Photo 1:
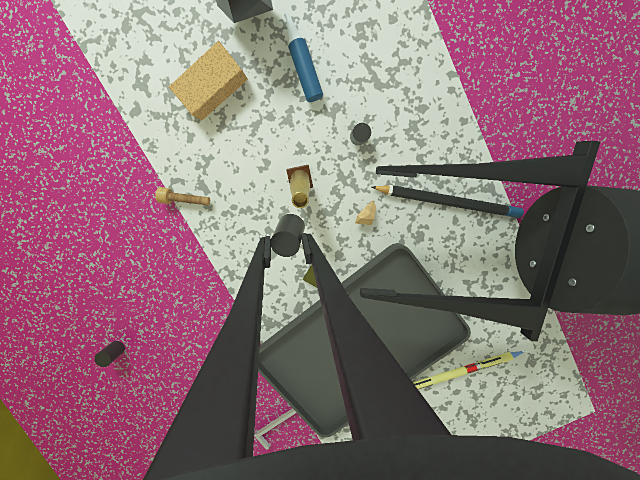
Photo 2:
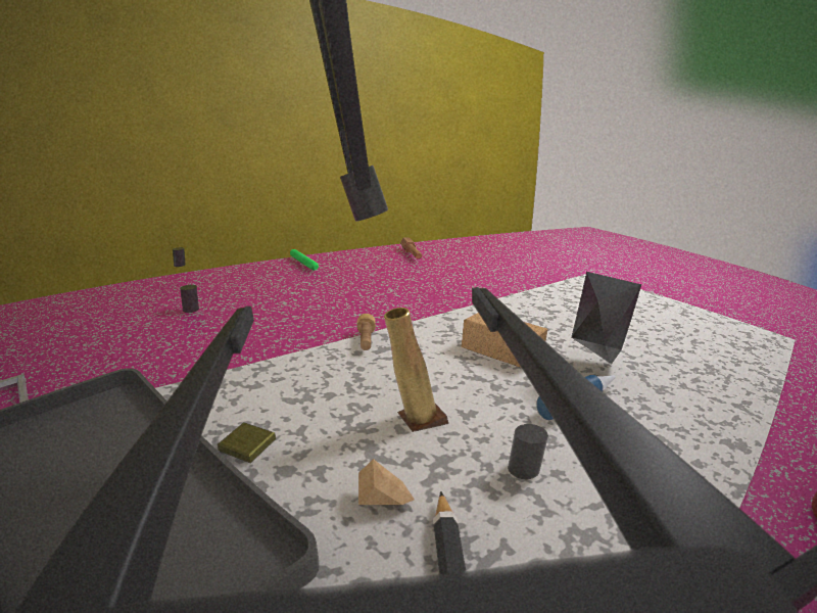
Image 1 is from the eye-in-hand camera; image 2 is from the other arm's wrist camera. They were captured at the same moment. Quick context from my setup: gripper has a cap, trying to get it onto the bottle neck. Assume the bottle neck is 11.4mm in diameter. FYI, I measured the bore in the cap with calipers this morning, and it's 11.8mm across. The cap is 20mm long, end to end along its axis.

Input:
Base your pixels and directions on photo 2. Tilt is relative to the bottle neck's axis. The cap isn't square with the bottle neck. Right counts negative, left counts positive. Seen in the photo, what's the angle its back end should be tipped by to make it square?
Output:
-5.5°

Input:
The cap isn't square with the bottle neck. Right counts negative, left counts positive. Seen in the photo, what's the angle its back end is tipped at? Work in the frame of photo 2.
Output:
5.5°

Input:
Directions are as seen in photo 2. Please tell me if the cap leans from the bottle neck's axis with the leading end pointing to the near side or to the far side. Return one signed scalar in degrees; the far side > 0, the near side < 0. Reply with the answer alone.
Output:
-8.0

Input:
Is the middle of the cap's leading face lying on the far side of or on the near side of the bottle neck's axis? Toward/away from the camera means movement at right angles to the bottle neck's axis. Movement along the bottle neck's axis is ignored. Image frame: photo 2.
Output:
far side

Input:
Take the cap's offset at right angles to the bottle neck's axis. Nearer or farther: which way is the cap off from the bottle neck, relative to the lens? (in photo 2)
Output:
Farther
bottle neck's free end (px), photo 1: (300, 200)
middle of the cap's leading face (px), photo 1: (291, 225)
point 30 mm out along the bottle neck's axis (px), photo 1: (300, 216)
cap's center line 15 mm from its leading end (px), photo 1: (286, 239)
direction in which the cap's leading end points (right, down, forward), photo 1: [0.09, -0.50, 0.86]
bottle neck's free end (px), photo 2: (396, 313)
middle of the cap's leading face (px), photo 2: (371, 215)
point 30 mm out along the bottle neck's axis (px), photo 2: (380, 249)
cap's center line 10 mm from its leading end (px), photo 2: (363, 192)
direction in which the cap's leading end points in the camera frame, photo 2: [0.31, 0.90, 0.30]
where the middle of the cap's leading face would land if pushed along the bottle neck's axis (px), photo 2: (394, 309)
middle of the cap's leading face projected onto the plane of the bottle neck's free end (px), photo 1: (293, 200)
